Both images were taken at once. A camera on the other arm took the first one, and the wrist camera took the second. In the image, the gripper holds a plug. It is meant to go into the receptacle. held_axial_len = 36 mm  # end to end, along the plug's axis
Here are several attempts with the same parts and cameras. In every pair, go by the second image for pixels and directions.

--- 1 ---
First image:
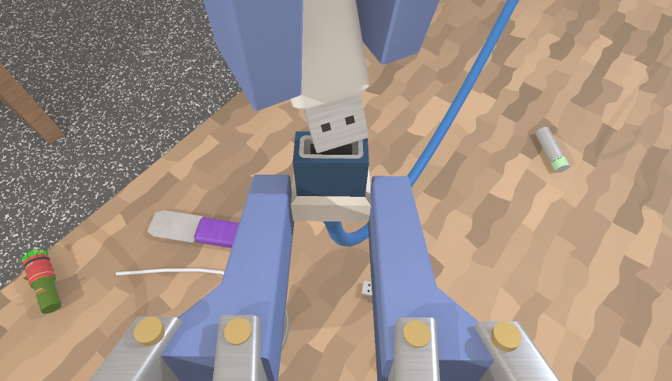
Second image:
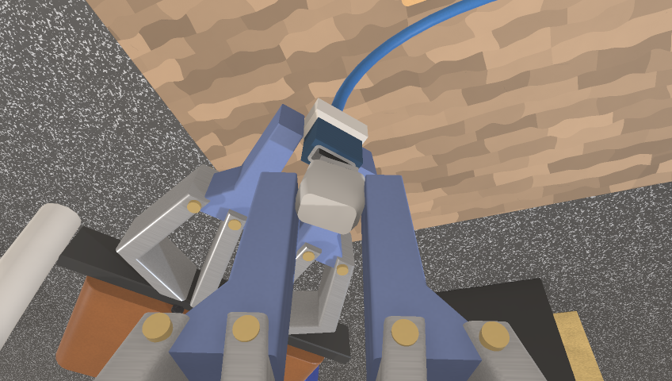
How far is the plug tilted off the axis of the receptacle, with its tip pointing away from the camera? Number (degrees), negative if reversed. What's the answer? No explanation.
+19

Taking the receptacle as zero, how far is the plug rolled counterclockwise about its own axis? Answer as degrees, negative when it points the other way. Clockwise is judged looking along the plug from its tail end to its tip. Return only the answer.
+15
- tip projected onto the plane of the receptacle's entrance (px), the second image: (338, 164)
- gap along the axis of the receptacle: 2 mm

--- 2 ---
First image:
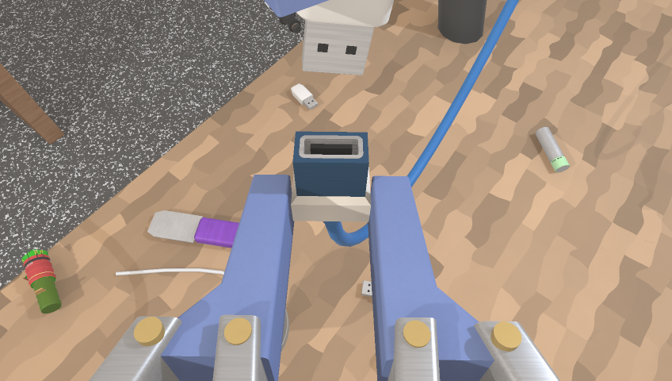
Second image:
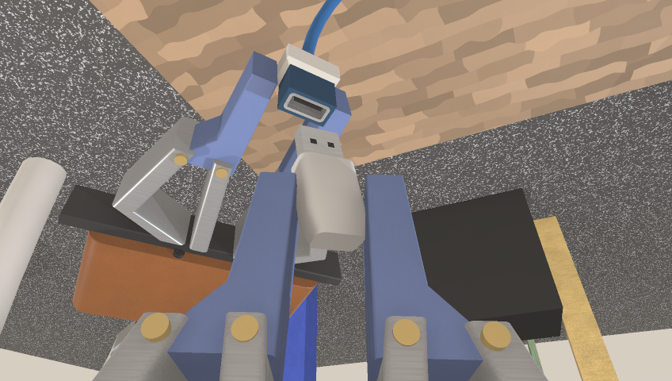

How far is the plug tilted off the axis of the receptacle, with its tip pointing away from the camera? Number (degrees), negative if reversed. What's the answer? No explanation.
-4

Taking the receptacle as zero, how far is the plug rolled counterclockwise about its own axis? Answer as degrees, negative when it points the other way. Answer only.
+4
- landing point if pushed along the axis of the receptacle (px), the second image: (314, 96)
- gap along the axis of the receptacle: 18 mm
